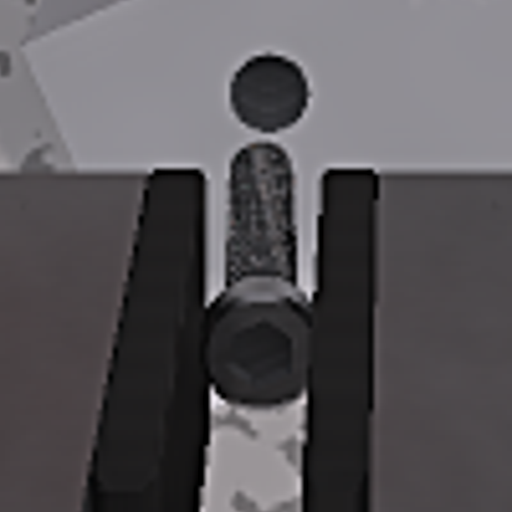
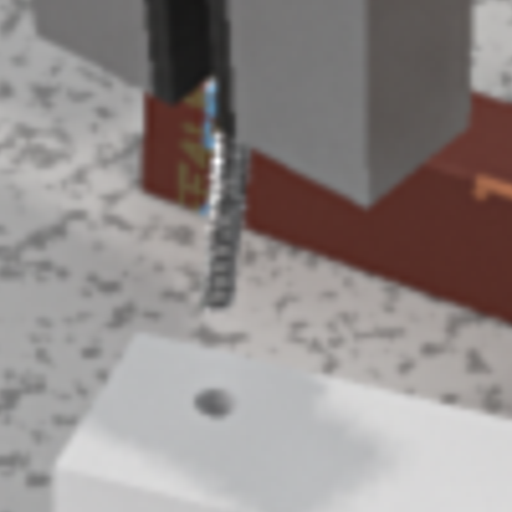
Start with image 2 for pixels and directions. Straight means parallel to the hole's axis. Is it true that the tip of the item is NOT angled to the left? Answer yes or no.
no
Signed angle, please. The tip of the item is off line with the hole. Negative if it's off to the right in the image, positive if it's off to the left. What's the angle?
2°
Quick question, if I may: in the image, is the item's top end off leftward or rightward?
It is off 2° rightward.
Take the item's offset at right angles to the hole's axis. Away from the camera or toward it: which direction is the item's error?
Toward the camera.
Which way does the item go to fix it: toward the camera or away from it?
Away from the camera, 1 mm.
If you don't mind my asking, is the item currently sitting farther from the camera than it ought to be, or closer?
closer
